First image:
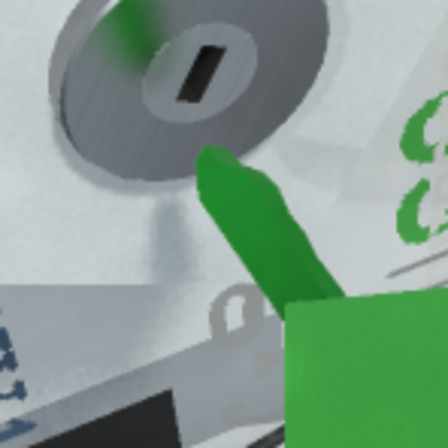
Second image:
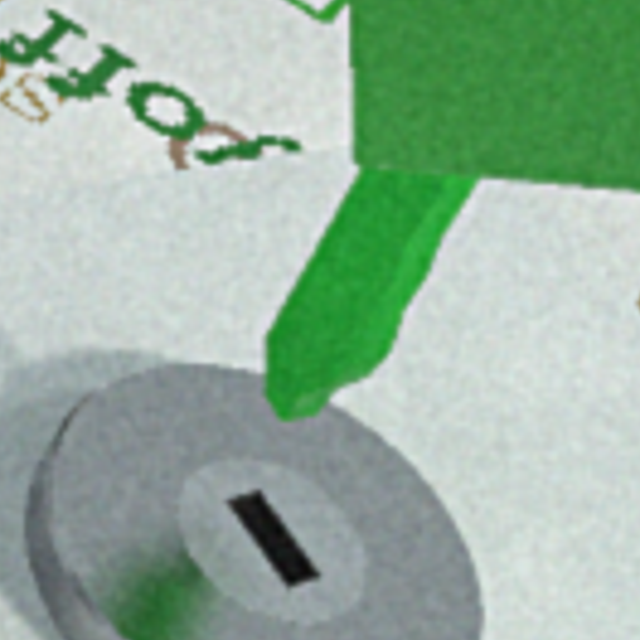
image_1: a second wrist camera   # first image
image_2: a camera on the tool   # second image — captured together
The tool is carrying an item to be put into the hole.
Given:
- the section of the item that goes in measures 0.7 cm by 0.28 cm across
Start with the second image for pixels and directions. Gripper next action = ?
Swing the item's back end 4° away from the camera, pivoting on its tip. Roll it 5° counterclockwise, as seen from its back end. Move the item 3 mm right and 3 mm toward the camera. Then push it straight in.

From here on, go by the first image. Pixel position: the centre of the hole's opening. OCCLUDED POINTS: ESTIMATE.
[200, 74]

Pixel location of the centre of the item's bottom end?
[210, 154]

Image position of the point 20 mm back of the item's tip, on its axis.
[306, 290]

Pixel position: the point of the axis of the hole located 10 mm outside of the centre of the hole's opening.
[241, 138]

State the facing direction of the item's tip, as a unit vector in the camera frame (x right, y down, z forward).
[-0.51, -0.73, 0.45]

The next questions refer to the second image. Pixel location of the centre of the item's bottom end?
[290, 406]

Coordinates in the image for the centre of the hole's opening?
[272, 538]

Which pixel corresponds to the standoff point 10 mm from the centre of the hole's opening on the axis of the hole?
[340, 432]

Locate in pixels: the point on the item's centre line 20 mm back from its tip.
[421, 185]

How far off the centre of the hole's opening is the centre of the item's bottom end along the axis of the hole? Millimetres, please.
8 mm

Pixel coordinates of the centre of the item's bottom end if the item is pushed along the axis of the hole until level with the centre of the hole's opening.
[241, 486]

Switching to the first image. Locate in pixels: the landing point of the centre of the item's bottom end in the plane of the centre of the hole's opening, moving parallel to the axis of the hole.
[180, 106]

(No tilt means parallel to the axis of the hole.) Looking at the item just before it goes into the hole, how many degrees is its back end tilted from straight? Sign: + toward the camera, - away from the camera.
-2°
